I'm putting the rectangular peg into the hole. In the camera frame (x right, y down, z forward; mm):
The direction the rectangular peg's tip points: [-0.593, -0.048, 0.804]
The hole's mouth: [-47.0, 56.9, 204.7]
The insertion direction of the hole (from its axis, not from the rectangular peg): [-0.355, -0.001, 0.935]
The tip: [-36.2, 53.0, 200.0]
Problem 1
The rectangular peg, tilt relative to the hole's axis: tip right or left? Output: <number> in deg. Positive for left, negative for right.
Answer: 16

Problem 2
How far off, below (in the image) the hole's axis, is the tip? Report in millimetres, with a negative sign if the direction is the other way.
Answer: -3.8

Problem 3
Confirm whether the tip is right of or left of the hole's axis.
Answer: right

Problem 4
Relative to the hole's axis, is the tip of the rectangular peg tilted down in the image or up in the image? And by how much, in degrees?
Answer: up, 3°
